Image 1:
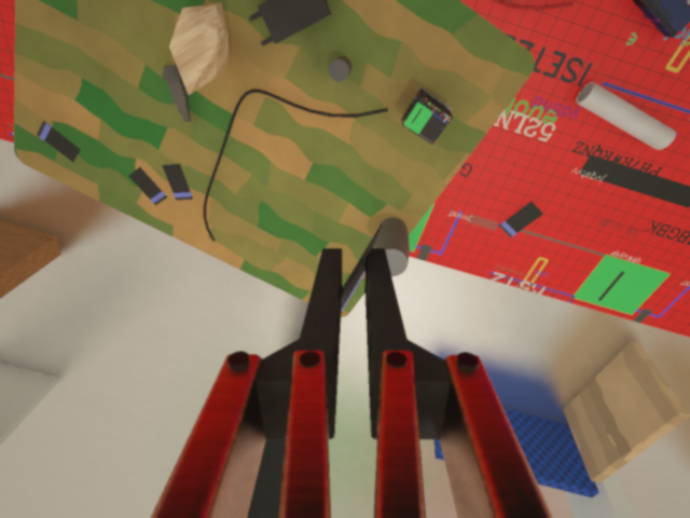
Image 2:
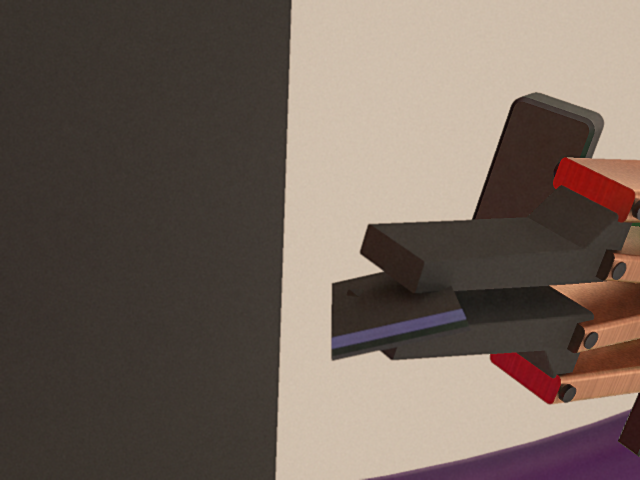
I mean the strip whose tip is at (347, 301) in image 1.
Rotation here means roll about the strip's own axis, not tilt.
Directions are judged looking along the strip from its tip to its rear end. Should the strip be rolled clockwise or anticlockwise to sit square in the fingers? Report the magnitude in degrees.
Clockwise, 29 degrees

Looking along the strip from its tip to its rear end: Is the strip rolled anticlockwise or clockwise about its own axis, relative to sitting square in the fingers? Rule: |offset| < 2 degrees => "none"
Anticlockwise

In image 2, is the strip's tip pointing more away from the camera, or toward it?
Toward
